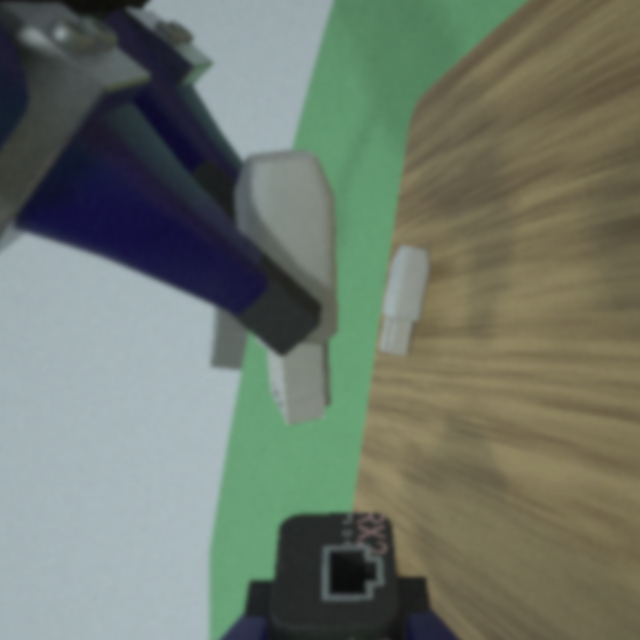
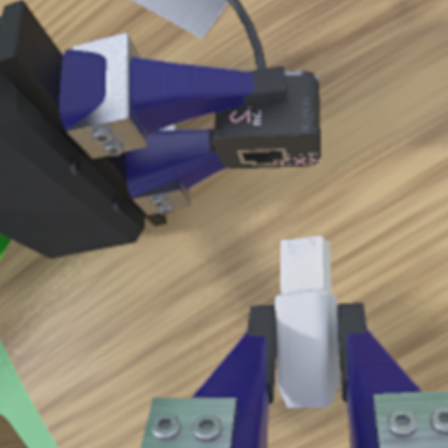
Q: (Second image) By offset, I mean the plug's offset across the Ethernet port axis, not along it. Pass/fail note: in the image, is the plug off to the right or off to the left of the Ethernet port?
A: Off to the right
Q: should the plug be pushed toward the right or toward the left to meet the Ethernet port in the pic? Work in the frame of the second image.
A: toward the left
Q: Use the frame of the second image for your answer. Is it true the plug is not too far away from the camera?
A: Yes
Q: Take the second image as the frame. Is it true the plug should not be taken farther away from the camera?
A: No
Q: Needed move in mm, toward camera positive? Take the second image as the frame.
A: -8.8 mm
